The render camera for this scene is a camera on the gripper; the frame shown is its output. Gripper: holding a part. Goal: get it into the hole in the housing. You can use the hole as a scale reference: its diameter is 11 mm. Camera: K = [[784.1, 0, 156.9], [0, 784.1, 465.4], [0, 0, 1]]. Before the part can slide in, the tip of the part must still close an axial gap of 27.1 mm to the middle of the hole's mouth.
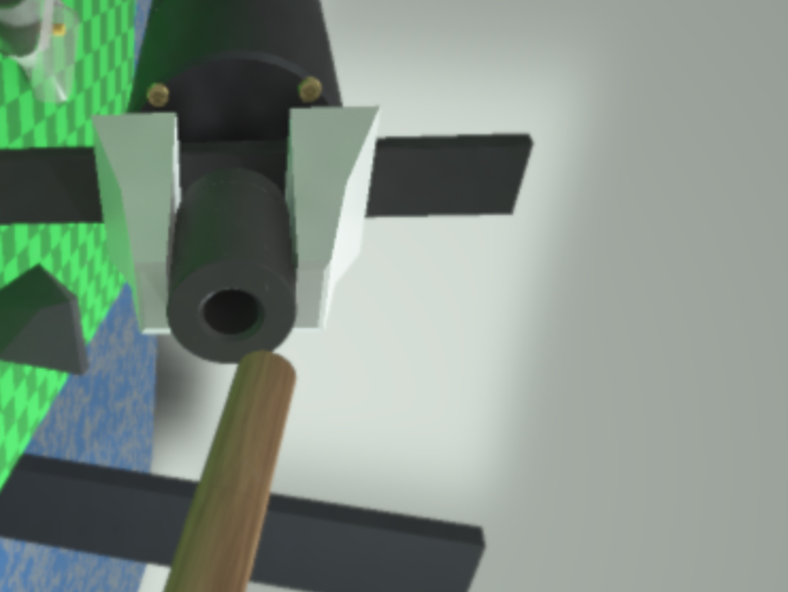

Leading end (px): [266, 375]

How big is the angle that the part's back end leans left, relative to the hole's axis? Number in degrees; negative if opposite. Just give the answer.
11

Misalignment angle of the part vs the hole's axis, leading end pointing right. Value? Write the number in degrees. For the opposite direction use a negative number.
11
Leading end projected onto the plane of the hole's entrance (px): [262, 280]
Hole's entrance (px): [231, 315]

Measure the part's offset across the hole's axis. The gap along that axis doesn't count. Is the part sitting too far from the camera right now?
No

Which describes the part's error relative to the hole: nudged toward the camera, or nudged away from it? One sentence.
It's nudged toward the camera.
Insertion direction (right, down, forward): [0.07, -0.74, 0.67]
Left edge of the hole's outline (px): [203, 316]
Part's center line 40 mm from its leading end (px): [213, 561]

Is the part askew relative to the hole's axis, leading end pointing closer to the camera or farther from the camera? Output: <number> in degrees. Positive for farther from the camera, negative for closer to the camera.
4

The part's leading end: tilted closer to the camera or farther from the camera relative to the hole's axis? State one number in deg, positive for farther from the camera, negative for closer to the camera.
4
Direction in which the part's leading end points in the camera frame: [0.27, -0.68, 0.68]
